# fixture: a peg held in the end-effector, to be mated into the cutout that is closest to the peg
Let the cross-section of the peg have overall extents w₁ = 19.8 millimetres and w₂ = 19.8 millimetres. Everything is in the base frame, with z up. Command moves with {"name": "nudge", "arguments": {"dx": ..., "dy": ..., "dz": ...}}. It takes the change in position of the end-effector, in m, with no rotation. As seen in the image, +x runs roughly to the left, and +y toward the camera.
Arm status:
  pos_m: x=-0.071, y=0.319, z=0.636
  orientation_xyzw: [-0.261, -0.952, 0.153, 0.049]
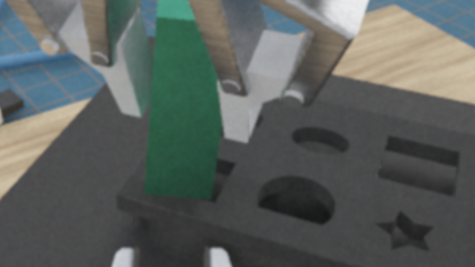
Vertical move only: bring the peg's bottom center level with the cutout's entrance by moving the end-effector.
{"name": "nudge", "arguments": {"dx": 0.000, "dy": 0.000, "dz": -0.007}}

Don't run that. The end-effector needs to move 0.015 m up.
{"name": "nudge", "arguments": {"dx": 0.000, "dy": 0.000, "dz": 0.015}}
